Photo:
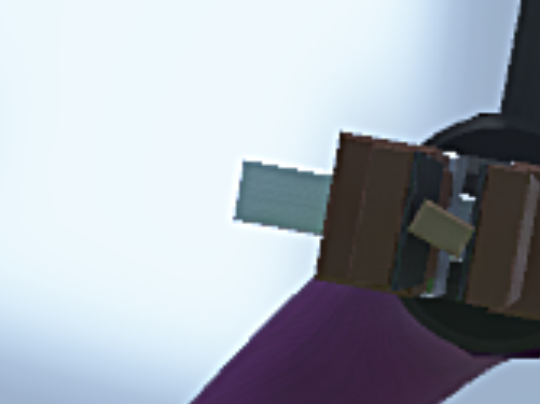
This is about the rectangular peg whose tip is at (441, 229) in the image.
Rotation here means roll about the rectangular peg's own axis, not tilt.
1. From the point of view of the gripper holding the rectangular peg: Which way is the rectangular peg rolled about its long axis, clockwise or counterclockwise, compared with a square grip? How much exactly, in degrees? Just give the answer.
Counterclockwise, 20°
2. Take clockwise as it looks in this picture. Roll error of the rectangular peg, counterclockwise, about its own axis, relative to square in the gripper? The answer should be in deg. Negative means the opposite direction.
-20
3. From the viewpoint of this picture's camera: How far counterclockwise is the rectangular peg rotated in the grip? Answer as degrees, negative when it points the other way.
-20
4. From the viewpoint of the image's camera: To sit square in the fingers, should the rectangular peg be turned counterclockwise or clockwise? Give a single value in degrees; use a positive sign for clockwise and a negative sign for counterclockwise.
-20
